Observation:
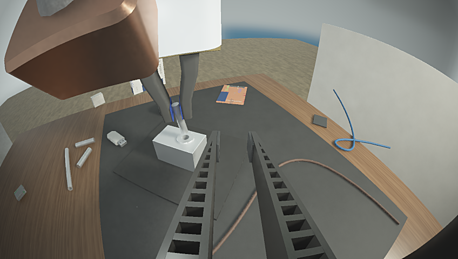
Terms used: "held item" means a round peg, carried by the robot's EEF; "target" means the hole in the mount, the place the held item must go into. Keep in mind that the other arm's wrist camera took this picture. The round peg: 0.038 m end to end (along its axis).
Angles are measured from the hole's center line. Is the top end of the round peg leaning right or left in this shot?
Left.
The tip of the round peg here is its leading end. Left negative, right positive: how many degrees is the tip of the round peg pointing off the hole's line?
9°
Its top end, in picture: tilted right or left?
left
